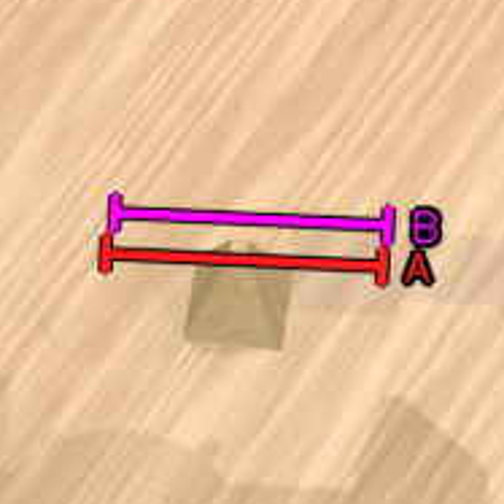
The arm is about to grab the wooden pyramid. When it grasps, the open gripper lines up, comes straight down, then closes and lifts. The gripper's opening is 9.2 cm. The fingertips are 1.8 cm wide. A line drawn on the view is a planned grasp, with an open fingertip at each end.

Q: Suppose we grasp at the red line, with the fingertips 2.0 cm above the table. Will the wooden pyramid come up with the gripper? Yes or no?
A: Yes
